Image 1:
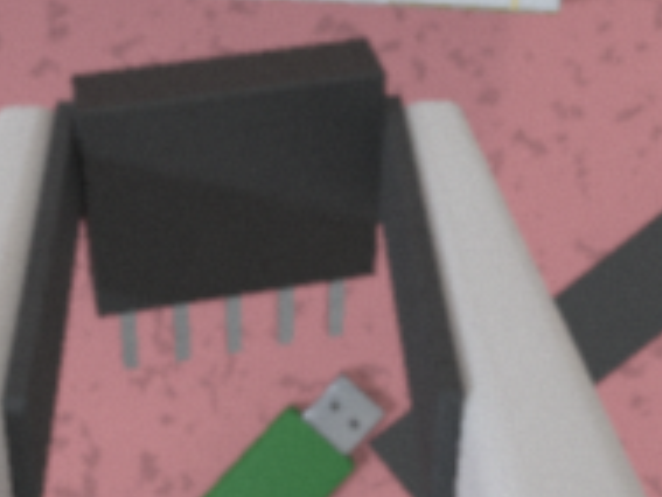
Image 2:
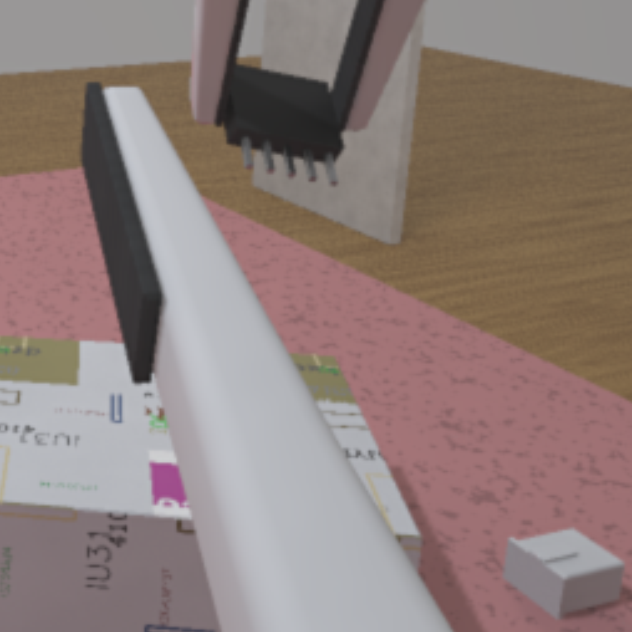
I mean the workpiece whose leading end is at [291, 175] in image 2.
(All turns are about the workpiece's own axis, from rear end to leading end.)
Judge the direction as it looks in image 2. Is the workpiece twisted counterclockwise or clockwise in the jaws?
Clockwise
